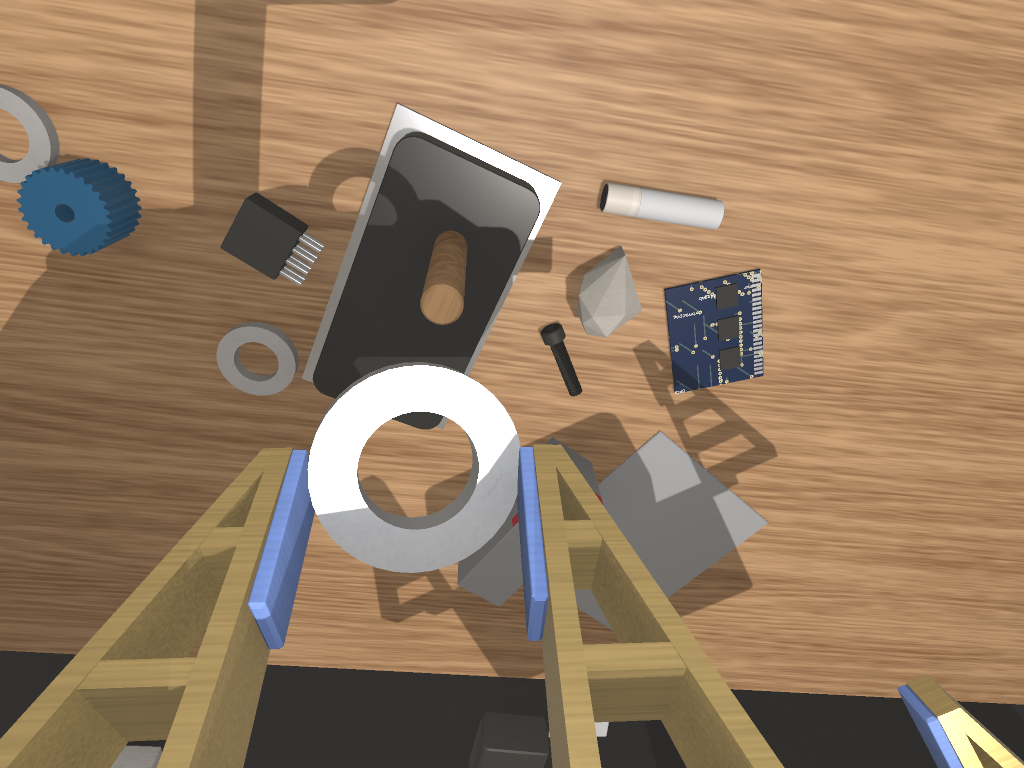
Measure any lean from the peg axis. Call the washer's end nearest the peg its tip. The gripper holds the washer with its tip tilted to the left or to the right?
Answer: The tip is tilted to the left.

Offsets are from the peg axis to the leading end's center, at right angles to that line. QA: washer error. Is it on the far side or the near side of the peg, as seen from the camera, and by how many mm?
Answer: Near side, 3.9 mm

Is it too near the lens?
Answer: Yes

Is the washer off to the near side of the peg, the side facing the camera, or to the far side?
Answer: near

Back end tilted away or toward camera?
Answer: toward
